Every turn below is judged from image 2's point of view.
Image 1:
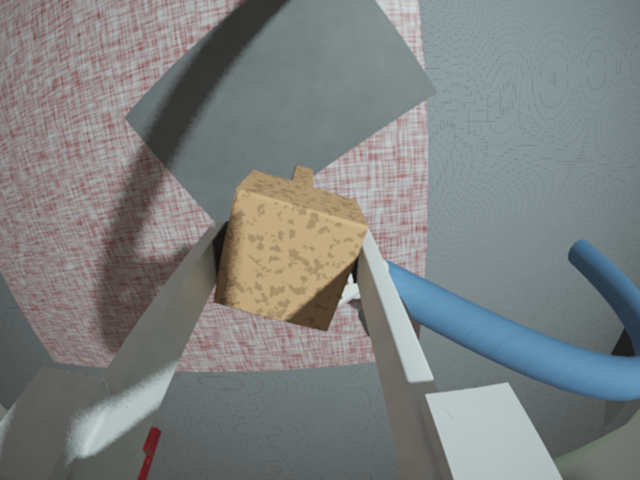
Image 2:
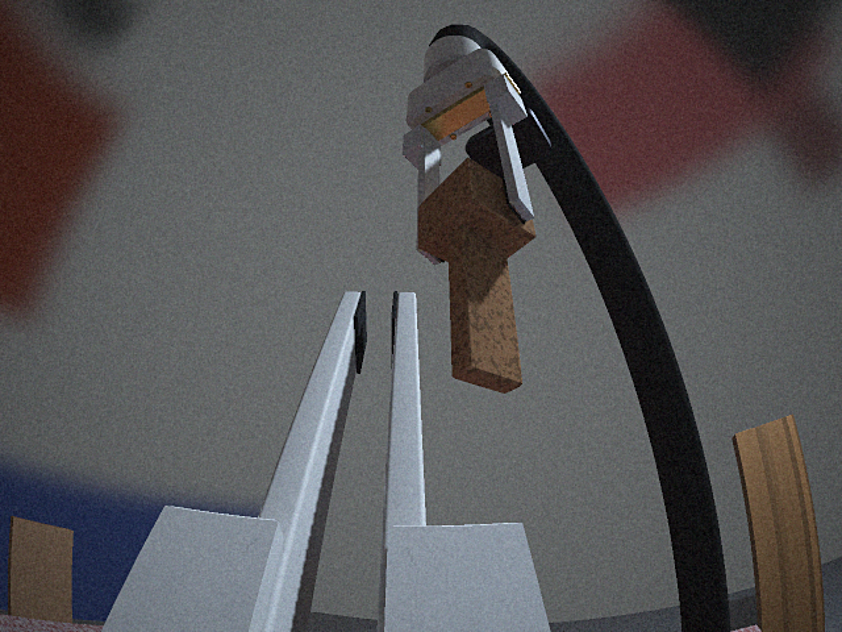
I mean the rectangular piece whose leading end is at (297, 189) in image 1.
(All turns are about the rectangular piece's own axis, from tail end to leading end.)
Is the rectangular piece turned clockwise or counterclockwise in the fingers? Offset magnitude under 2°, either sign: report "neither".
Counterclockwise
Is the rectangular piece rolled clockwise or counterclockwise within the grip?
Counterclockwise
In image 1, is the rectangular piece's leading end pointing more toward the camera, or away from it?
Away
